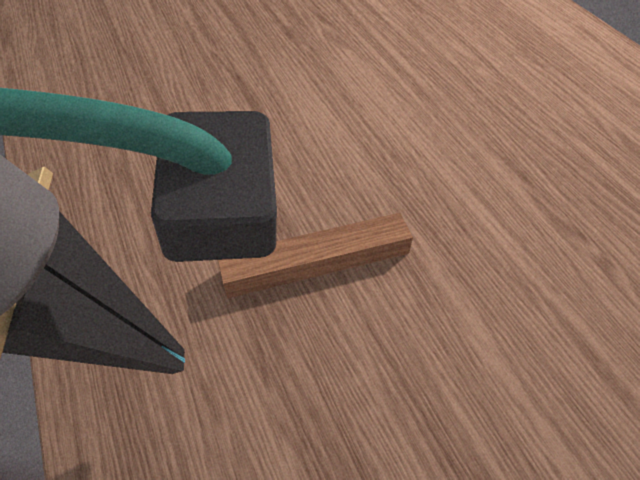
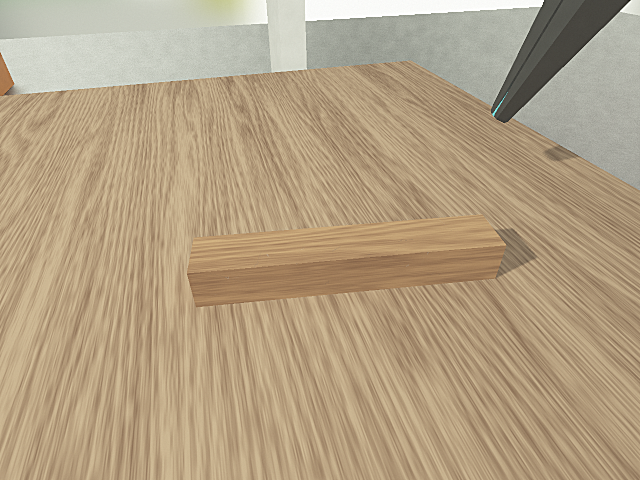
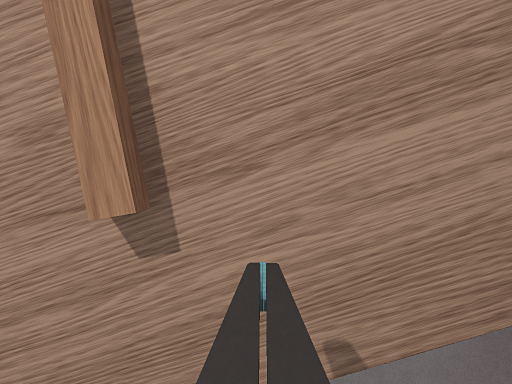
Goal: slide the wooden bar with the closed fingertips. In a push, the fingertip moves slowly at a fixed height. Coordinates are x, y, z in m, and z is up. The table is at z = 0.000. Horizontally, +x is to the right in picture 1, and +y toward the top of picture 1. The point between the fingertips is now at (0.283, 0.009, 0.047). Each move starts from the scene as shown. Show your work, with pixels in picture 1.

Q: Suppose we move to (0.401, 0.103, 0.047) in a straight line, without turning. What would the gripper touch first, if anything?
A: Path of the gripper's tip: (180, 362) to (367, 238)
Height above the table: 0.047 m to 0.047 m
Nothing is in the way.
Answer: Nothing

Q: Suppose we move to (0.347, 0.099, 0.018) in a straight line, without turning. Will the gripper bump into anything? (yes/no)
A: Path of the gripper's tip: (180, 362) to (292, 266)
Height above the table: 0.047 m to 0.018 m
After 0.099 m, a finger hits the wooden bar at (276, 270).
Answer: yes

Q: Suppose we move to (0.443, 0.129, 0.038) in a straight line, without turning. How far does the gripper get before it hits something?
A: Path of the gripper's tip: (180, 362) to (419, 219)
Height above the table: 0.047 m to 0.038 m
Nothing is in the way.
Answer: All the way

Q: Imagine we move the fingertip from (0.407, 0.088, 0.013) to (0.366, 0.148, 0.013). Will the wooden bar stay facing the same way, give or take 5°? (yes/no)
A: Center of mass: (316, 254)
Path: (373, 281) to (318, 220)
Looking along the push, its line passes 0.020 m right of the center of mass.
Pushing on the right turns it counterclockwise.
Answer: no

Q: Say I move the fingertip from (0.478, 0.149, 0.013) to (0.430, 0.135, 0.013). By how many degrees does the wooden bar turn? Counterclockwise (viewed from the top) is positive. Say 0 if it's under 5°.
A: Center of mass: (316, 254)
Path: (454, 219) to (398, 233)
The line of the push goes through the center of mass.
That leaves almost no lever to turn it.
Answer: 0
